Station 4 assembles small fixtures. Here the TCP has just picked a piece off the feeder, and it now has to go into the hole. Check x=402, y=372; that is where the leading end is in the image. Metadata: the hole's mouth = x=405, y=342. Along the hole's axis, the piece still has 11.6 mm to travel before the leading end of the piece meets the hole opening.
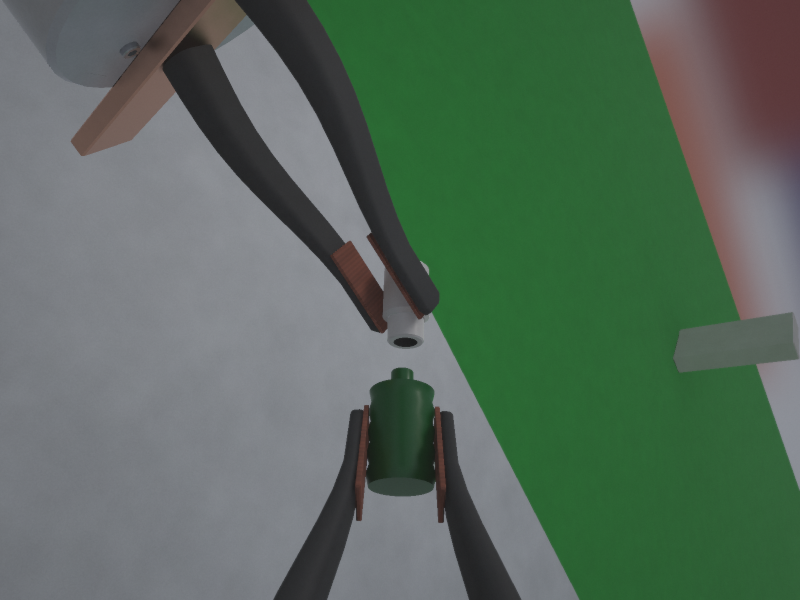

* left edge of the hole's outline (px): x=393, y=342
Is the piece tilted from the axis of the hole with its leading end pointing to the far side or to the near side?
far side
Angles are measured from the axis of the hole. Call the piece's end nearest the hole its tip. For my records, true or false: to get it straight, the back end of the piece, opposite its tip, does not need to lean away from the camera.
False
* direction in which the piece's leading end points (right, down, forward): [0.02, -0.83, 0.55]
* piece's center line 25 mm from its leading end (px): x=400, y=469
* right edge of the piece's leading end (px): x=413, y=372
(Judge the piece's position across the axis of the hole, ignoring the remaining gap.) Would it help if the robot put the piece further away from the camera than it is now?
Yes
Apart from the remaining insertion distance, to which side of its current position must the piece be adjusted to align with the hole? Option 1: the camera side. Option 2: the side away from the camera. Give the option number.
2
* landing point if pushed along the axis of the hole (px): x=403, y=331
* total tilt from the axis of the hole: 7 deg
